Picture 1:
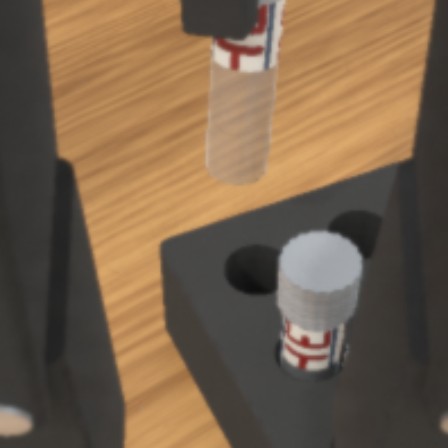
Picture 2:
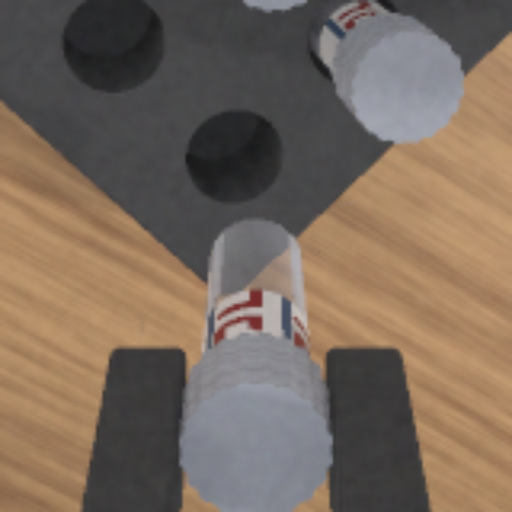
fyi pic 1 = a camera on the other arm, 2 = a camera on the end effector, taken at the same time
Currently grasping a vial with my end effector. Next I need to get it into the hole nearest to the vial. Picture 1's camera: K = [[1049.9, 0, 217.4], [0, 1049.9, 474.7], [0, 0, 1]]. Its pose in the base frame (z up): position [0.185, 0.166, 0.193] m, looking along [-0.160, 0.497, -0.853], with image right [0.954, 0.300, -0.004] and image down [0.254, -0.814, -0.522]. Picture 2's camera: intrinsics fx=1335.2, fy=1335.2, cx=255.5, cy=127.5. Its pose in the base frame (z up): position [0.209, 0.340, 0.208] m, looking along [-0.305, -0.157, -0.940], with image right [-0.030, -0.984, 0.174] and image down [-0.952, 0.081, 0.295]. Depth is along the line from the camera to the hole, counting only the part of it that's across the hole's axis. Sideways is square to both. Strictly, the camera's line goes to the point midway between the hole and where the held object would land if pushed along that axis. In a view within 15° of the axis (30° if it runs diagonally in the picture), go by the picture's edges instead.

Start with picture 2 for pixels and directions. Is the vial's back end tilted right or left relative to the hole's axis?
Left

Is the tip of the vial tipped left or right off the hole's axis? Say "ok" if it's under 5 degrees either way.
Right

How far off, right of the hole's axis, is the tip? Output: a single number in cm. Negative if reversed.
-0.3

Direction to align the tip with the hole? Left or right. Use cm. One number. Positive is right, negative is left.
0.3

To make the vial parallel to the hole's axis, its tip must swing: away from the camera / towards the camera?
Towards

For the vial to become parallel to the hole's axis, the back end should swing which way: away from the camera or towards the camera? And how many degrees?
Away, 4.4 degrees

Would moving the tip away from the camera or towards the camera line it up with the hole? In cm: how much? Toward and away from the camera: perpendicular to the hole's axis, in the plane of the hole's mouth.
Towards, 0.5 cm

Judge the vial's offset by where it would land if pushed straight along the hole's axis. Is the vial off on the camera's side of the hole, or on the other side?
the other side

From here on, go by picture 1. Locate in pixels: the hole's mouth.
(257, 269)

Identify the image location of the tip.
(236, 169)

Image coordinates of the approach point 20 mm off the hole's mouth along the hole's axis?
(260, 198)

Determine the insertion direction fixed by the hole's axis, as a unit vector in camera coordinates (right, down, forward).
[0.00, 0.52, 0.85]

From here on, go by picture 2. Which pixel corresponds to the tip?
(255, 258)

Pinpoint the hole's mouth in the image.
(234, 157)

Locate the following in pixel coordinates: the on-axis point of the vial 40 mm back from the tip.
(255, 414)

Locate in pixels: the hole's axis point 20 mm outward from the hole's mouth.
(259, 205)

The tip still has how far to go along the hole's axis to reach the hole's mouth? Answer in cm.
2.5 cm

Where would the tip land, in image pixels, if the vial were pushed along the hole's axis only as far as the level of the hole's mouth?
(226, 193)

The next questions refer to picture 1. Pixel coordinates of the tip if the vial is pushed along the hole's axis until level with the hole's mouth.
(234, 259)
